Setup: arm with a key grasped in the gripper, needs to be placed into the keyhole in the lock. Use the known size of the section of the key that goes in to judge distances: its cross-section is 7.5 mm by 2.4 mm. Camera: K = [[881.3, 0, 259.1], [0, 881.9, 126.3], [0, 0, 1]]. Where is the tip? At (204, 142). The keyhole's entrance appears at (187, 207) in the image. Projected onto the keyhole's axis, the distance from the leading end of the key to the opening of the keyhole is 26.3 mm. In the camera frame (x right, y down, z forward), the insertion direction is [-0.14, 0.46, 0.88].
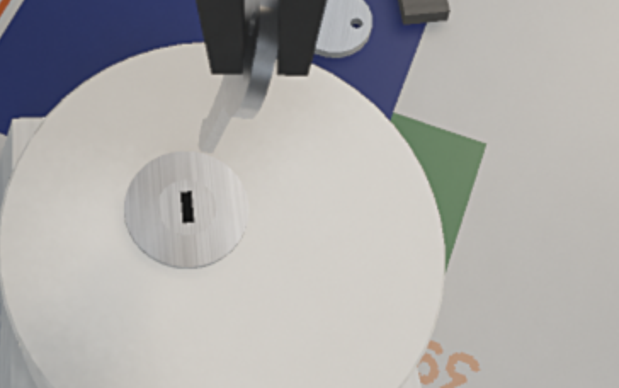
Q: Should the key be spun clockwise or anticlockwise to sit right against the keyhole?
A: anticlockwise
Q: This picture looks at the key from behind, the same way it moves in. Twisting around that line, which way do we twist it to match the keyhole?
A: Counterclockwise.
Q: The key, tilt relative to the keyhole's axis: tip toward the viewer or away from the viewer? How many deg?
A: Toward, 3 degrees
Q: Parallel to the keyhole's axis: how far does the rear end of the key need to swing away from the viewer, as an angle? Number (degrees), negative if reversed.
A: -3
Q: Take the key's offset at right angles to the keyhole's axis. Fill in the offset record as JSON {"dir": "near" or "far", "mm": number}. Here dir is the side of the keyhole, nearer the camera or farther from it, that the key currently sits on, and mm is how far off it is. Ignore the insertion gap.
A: {"dir": "far", "mm": 3.5}
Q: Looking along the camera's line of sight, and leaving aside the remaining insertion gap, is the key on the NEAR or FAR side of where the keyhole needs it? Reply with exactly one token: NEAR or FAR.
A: FAR
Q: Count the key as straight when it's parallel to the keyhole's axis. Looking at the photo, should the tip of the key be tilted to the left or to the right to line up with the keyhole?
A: To the right.
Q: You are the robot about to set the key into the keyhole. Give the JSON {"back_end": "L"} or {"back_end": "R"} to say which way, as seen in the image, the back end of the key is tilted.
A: {"back_end": "R"}
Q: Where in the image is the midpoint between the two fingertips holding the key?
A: (260, 44)
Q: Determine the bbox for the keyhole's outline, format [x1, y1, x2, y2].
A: [179, 190, 194, 223]
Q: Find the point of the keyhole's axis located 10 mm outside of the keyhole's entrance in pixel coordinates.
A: (190, 189)
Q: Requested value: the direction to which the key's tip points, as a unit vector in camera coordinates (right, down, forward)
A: [-0.28, 0.47, 0.84]
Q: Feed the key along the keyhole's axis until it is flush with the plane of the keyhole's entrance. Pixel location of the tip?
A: (194, 194)
